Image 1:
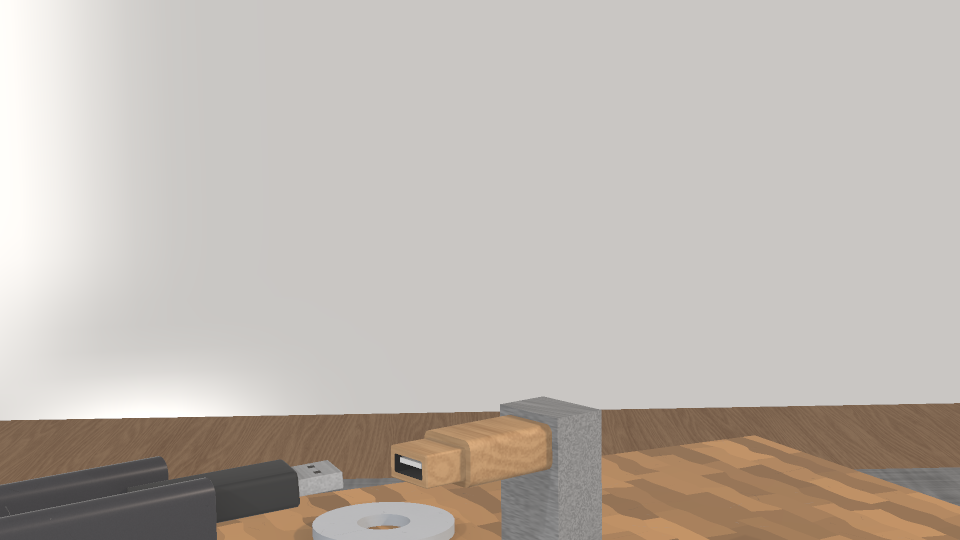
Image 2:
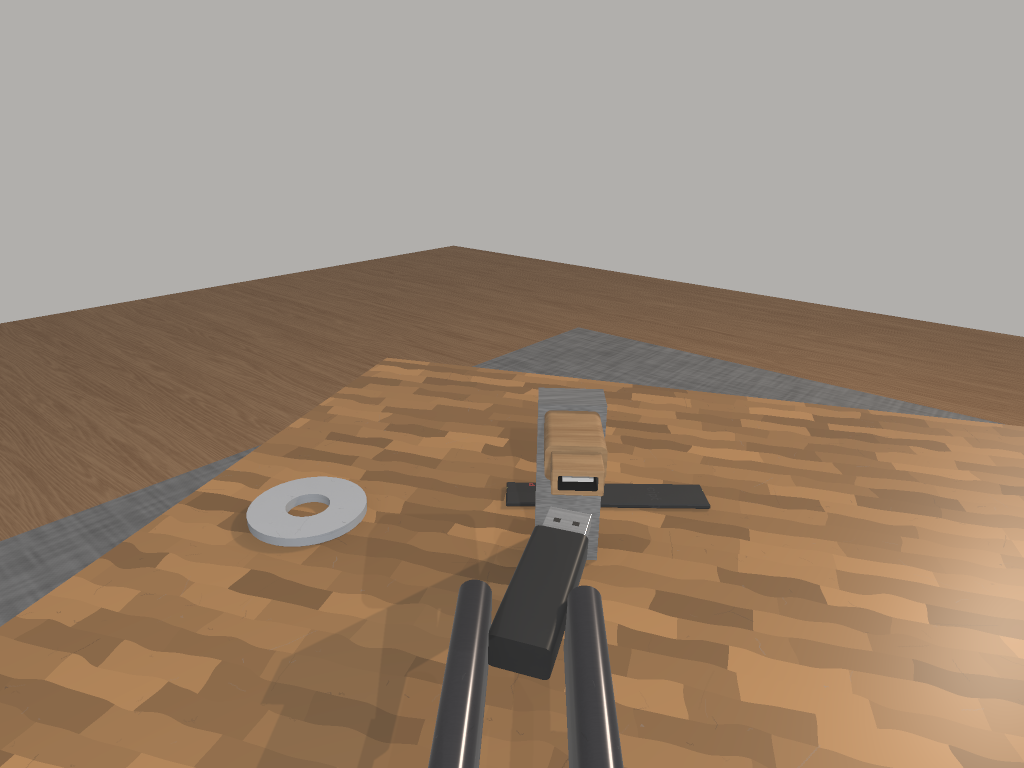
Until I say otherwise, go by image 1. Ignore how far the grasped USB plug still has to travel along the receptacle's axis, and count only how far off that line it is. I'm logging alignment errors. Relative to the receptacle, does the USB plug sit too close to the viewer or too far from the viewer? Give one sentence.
It sits too far from the viewer.

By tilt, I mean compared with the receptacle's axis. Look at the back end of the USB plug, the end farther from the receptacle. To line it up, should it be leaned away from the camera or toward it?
Toward it

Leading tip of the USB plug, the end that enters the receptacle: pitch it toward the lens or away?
Away

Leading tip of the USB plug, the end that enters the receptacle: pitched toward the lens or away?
Toward the lens

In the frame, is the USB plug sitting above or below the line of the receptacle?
Above

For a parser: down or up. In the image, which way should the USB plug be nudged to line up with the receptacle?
down
